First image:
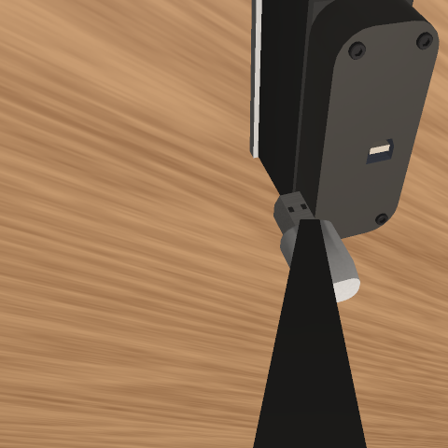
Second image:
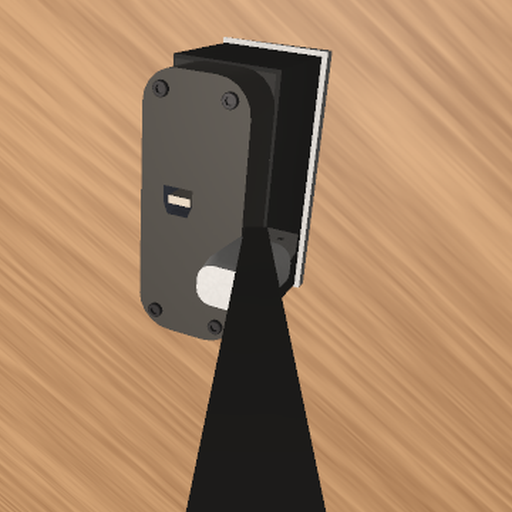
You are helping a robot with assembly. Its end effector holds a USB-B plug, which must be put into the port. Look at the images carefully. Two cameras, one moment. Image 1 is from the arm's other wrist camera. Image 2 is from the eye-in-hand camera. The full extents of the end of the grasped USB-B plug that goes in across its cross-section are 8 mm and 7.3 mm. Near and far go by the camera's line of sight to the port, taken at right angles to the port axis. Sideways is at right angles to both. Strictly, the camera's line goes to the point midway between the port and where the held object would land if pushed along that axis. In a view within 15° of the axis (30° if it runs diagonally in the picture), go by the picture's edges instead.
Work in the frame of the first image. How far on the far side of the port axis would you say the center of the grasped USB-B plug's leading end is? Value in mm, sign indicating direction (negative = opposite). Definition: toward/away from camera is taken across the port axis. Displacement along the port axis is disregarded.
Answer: -18

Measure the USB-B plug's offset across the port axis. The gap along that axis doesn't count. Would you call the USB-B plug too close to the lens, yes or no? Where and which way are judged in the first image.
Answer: Yes

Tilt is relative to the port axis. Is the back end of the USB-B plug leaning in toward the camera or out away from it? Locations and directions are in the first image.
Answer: away

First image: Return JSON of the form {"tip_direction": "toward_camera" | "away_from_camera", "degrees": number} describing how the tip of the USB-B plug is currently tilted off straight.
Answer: {"tip_direction": "toward_camera", "degrees": 3}
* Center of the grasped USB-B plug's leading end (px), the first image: (288, 202)
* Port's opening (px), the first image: (380, 151)
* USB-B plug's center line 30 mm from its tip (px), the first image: (335, 289)
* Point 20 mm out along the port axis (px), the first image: (414, 195)
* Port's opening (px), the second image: (177, 202)
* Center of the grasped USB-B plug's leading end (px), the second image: (280, 245)
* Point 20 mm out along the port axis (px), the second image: (137, 225)
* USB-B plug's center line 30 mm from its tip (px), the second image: (226, 287)
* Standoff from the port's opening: 12 mm
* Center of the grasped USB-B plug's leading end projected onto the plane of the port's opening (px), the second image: (297, 229)
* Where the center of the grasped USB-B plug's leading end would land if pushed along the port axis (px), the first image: (271, 174)
